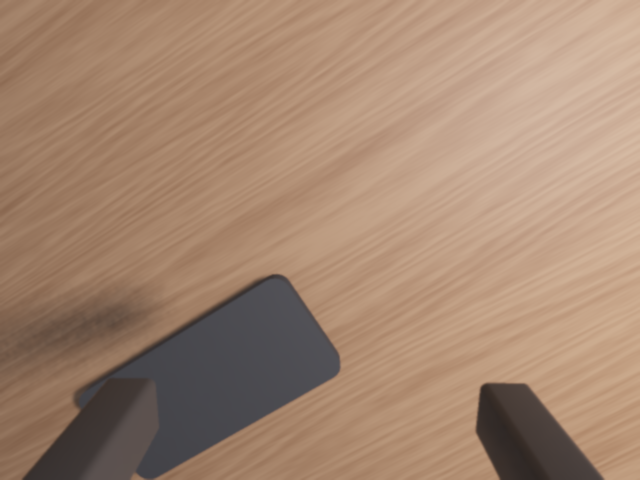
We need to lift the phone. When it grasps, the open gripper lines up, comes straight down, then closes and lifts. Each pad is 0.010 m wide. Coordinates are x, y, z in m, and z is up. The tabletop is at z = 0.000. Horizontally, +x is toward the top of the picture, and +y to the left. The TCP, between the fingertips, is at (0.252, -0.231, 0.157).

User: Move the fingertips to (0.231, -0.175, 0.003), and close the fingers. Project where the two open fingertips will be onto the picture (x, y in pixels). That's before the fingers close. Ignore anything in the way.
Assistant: (159, 276) and (283, 277)

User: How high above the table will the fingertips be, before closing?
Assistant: 0.003 m

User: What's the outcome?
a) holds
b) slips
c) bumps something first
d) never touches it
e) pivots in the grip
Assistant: c

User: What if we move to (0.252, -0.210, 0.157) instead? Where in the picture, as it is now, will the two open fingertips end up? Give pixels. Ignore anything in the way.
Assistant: (65, 404) and (383, 408)

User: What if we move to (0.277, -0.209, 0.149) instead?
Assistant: (62, 283) and (375, 287)

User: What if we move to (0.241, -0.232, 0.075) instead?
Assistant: (234, 309) and (408, 311)

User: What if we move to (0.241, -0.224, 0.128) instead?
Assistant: (173, 378) and (414, 381)

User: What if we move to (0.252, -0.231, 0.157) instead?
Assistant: (157, 404) and (476, 408)

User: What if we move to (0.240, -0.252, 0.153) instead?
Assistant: (259, 440) and (557, 444)
